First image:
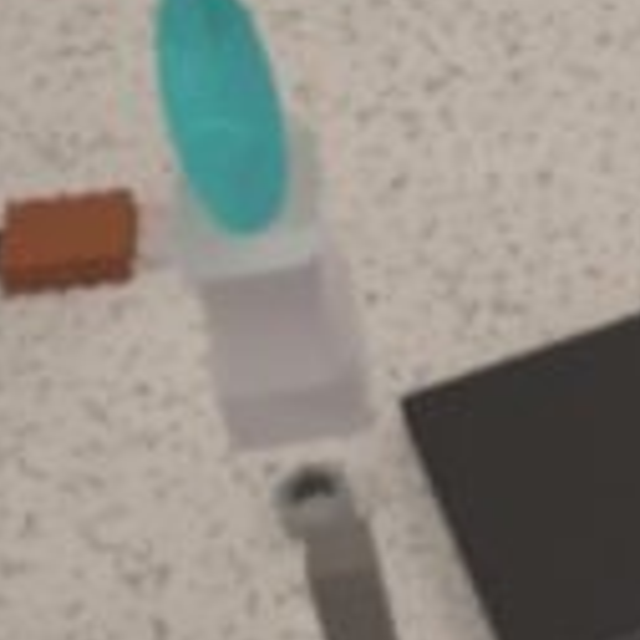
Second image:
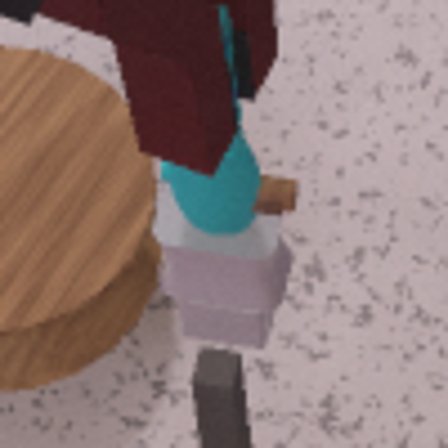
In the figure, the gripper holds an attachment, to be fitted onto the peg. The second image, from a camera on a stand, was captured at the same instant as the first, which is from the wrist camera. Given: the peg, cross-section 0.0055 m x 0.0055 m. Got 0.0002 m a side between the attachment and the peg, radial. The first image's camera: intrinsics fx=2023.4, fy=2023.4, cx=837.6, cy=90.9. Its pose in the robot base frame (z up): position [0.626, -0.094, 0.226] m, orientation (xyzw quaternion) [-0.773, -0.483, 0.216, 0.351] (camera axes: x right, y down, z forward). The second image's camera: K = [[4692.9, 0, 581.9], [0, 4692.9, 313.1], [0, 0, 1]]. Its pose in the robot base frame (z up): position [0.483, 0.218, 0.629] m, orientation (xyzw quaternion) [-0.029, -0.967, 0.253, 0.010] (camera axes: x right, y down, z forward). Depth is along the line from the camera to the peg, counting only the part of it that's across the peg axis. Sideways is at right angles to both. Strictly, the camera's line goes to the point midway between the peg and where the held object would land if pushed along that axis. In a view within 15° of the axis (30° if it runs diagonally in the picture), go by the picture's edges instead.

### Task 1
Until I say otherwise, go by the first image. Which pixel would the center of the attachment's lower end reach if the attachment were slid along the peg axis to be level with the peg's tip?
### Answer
(334, 517)
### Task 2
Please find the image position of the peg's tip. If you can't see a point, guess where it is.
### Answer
(337, 547)
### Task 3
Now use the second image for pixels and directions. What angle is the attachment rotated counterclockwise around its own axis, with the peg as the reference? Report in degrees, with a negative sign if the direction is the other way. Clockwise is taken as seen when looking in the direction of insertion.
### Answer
1
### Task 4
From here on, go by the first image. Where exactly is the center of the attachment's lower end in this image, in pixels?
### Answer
(301, 392)
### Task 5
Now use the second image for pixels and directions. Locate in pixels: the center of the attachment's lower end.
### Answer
(232, 307)
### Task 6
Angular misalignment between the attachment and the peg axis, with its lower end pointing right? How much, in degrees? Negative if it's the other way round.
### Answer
0
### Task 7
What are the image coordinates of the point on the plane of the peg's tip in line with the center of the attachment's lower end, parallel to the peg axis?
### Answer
(240, 369)
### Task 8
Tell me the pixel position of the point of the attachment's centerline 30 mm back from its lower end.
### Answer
(216, 187)
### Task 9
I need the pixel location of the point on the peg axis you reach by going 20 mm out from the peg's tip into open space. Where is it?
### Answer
(206, 293)
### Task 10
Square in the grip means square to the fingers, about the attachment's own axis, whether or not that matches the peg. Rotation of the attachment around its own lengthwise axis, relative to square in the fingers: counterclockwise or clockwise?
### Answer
counterclockwise
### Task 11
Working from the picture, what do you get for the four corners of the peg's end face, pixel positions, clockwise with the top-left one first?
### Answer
(200, 345), (240, 352), (231, 388), (191, 381)
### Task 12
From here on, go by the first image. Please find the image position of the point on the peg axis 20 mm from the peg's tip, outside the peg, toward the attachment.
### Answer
(298, 398)
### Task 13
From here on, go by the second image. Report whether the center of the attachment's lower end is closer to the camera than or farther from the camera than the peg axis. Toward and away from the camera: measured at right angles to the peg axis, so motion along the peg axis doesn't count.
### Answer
closer
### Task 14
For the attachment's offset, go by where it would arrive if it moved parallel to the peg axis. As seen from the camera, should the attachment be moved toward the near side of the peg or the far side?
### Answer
far
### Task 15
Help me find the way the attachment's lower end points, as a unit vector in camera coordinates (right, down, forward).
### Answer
[0.01, 0.50, 0.87]
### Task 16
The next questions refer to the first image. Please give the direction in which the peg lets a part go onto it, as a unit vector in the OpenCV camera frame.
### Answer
[-0.01, 0.75, 0.66]
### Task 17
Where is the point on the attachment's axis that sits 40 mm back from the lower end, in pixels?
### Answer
(200, 24)
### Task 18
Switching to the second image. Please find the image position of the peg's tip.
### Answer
(216, 367)
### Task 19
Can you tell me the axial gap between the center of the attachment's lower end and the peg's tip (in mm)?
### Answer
17.1 mm
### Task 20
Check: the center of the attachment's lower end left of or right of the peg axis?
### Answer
right
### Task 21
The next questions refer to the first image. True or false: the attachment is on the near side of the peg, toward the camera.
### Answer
False
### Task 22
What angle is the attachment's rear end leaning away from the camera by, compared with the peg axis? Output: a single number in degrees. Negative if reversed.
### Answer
-1
